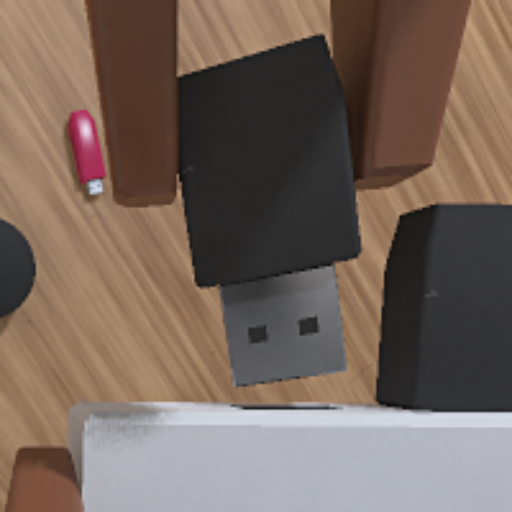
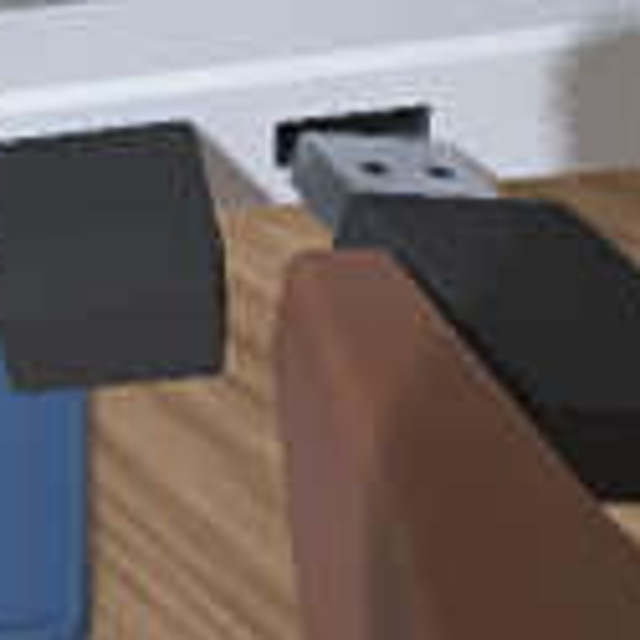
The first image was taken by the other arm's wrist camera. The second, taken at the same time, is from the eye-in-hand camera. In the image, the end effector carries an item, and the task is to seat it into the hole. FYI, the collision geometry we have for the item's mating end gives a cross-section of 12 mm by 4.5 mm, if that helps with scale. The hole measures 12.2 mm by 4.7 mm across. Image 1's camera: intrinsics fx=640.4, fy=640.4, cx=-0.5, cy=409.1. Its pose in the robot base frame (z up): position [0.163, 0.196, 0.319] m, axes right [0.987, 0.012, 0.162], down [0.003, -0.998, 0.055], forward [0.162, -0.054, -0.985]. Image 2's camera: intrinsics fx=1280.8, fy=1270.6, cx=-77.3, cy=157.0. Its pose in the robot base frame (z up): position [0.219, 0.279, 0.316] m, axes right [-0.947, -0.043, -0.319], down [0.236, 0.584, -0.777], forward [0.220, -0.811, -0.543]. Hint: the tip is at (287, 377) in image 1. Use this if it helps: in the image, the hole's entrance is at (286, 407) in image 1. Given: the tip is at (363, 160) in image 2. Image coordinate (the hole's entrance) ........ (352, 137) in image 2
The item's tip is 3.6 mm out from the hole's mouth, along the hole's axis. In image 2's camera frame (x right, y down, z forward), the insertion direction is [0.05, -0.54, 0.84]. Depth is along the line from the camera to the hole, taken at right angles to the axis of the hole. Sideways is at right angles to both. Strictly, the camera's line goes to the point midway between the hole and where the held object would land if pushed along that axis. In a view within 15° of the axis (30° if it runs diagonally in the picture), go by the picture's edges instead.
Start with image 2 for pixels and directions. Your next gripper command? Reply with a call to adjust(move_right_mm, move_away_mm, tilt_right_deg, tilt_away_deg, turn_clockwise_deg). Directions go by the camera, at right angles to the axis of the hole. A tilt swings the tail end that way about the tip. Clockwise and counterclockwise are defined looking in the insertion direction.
adjust(-0.1, 0.0, -12, -2, -18)
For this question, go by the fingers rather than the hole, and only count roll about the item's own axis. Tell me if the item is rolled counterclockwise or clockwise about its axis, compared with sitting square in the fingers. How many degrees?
Clockwise, 7°
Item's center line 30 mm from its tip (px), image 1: (251, 110)
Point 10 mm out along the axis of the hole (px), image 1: (290, 321)
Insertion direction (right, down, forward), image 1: [-0.01, 0.99, 0.10]
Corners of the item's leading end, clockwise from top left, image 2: (301, 131), (442, 139), (424, 189), (285, 181)
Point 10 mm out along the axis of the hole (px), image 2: (383, 208)
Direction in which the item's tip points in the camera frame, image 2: [-0.15, -0.47, 0.87]
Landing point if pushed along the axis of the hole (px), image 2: (353, 136)
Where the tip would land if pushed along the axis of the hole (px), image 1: (285, 407)
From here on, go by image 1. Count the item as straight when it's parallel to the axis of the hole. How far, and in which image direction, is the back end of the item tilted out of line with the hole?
10° to the left
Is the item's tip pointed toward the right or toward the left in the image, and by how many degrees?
Toward the right, 10°
